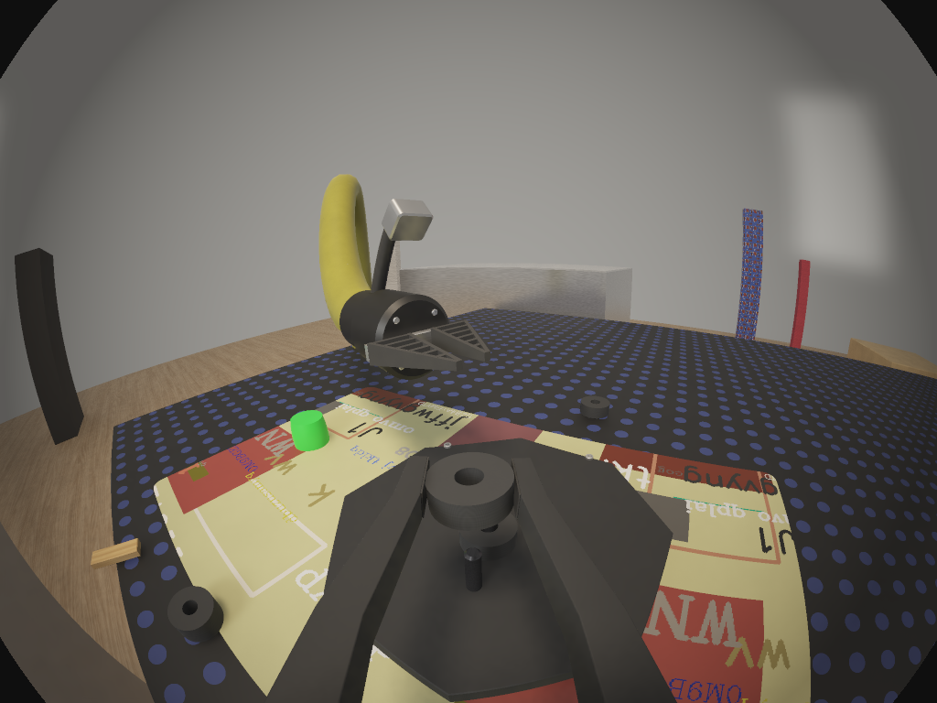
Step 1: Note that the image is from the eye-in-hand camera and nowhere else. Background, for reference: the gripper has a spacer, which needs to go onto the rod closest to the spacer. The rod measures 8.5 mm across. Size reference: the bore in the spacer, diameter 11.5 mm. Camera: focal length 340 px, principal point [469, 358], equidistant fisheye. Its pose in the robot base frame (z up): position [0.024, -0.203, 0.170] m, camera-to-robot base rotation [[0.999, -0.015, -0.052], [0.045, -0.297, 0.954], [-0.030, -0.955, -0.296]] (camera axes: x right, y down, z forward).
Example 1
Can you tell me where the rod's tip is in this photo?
[472, 552]

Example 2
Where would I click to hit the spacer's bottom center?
[471, 501]

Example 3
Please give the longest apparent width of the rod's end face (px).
12

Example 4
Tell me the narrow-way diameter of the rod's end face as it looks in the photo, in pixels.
9

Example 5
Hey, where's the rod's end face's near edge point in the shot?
[472, 556]

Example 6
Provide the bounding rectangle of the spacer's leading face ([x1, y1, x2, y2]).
[428, 476, 513, 531]

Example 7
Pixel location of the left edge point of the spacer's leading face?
[428, 503]

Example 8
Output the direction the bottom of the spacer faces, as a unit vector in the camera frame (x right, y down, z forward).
[0.06, 0.95, 0.29]

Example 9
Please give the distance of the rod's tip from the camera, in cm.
16.9 cm

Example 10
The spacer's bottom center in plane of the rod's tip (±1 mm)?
no

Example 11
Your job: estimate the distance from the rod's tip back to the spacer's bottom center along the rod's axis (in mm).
36.5

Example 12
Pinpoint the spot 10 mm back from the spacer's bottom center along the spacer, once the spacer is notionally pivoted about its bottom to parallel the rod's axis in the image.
[470, 482]

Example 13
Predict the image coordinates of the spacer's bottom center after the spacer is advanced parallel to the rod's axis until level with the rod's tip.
[473, 557]

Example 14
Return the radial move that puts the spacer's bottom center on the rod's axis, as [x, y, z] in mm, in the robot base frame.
[-0.4, 3.3, 0.0]

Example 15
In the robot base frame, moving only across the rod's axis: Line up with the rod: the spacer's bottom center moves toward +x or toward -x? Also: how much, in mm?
0.4 mm -x

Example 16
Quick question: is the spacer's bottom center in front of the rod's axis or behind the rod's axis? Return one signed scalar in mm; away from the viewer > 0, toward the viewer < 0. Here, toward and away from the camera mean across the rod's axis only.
-3.3

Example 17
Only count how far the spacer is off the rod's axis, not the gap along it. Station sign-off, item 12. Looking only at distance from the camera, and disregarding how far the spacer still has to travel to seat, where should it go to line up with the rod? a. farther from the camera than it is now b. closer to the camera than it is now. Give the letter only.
a

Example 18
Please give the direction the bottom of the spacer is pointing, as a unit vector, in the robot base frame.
[0.03, 0.00, -1.00]
